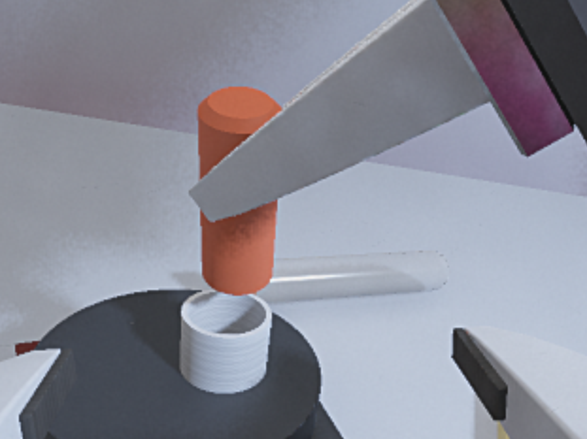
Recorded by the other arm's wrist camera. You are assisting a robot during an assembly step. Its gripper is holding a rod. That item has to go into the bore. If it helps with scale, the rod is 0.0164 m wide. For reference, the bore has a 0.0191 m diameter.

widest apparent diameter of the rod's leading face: 53 px
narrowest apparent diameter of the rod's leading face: 35 px
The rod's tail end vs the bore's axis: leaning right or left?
left
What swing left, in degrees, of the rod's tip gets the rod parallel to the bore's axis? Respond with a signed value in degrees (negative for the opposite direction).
2
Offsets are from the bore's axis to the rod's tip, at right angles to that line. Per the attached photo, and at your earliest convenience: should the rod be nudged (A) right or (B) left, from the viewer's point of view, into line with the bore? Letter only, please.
B
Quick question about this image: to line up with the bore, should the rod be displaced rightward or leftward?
It should be displaced leftward.
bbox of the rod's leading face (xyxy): [210, 260, 263, 295]
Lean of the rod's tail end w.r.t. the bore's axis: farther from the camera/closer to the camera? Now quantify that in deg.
closer, 12°
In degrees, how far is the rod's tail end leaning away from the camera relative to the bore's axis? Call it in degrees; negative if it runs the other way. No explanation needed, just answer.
-12
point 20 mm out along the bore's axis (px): (232, 238)
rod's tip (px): (237, 277)
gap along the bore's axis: 10.2 mm
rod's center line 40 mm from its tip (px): (240, 125)
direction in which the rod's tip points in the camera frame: [-0.09, 0.73, 0.68]
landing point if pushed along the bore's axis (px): (234, 313)
